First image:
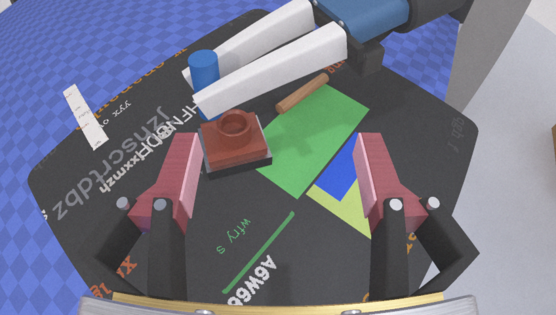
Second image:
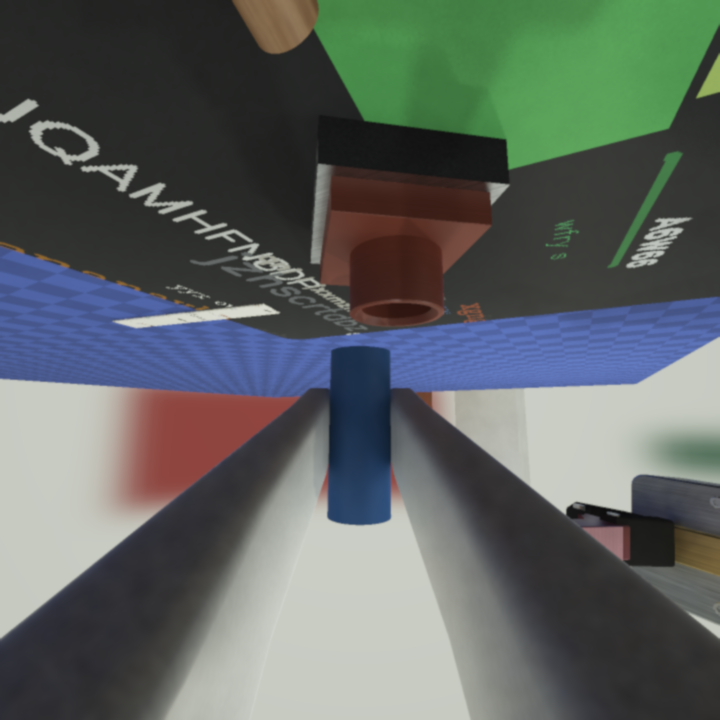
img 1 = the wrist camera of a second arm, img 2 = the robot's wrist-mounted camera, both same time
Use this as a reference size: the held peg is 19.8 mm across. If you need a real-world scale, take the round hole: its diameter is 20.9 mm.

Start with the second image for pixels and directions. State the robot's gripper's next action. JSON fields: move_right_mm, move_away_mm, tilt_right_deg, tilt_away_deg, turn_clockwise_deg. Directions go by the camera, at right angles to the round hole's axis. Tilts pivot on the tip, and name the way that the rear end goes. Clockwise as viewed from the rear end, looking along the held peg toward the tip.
{"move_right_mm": 11.4, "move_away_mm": -13.2, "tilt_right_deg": 0, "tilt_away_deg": 1, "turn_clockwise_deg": 0}
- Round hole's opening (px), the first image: [233, 121]
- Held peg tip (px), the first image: [211, 111]
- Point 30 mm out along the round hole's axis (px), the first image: [230, 94]
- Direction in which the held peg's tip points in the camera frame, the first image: [-0.05, 0.55, 0.83]
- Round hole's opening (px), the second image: [396, 315]
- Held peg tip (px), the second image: [360, 351]
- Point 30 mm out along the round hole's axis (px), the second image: [397, 416]
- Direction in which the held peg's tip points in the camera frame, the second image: [0.01, -0.99, 0.17]
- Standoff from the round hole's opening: 8.7 mm
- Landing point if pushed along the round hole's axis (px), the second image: [360, 326]
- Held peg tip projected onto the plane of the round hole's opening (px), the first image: [212, 118]
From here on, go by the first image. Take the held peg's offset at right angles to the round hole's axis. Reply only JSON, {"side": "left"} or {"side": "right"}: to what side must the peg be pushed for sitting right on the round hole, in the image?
{"side": "right"}
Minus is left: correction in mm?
15.9 mm
